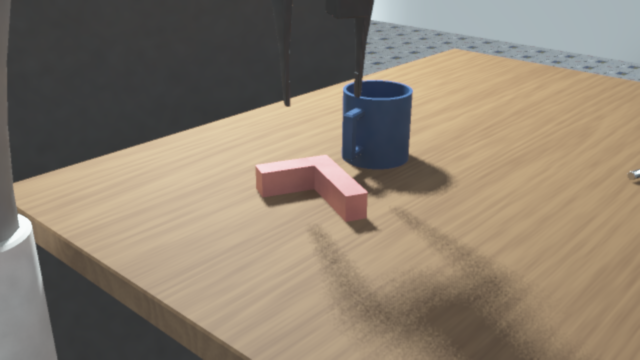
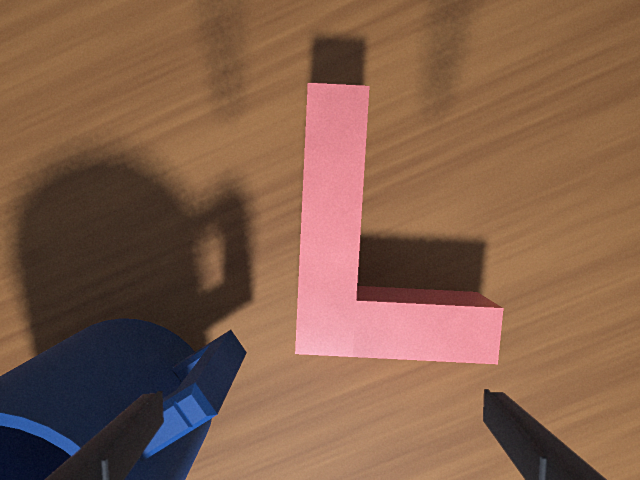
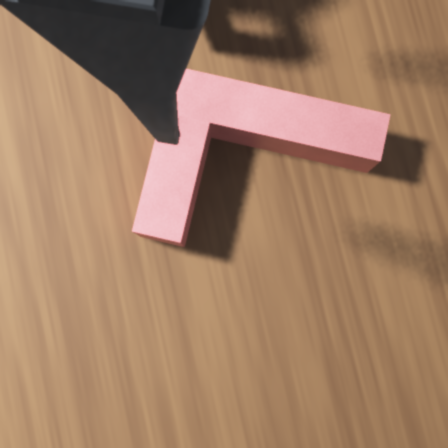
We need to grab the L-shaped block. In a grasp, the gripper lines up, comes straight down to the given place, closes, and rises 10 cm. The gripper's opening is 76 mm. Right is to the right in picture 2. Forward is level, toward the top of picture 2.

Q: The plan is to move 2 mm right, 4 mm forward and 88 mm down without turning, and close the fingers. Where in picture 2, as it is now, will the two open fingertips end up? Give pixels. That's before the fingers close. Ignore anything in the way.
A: [241, 298] and [411, 297]

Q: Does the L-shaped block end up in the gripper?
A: No.

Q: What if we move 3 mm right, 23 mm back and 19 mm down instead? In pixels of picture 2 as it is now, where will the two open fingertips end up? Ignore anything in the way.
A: [202, 447] and [464, 446]
